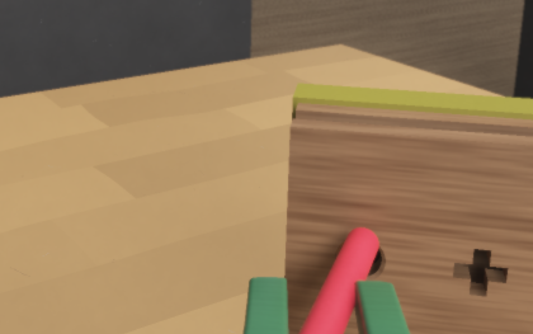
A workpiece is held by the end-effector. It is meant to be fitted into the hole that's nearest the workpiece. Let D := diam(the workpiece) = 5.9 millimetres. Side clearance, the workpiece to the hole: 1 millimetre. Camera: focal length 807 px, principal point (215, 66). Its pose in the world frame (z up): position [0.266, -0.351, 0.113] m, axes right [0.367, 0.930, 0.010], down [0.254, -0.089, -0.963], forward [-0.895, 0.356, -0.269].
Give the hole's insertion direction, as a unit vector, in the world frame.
[-0.84, 0.55, 0.00]
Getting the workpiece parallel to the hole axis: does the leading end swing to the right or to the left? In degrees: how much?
10 deg left
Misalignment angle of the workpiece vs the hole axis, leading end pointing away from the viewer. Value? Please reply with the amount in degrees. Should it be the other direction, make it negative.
0
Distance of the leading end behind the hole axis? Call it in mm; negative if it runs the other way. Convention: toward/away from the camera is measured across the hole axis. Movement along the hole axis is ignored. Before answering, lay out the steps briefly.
Leading end at (362, 242), hole at (360, 260)
Gap along the axis ≈ 0.7 mm
Pushed straight in, it lands at (362, 240)
Its miss has a component of 19.3 px toward the viewer
Scale that way ≈ 4.95 px/mm
Offset = 19.3 / 4.95 = 3.9 mm
=> -3.9
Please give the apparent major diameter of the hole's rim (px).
44
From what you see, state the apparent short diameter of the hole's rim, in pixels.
38
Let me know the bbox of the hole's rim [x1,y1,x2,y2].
[338, 240, 381, 279]
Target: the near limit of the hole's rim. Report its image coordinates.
(361, 240)
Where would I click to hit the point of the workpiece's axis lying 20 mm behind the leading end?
(337, 298)
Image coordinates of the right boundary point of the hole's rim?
(381, 262)
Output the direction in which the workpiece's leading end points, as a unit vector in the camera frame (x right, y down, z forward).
[0.36, -0.25, 0.90]
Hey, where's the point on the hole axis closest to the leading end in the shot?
(359, 261)
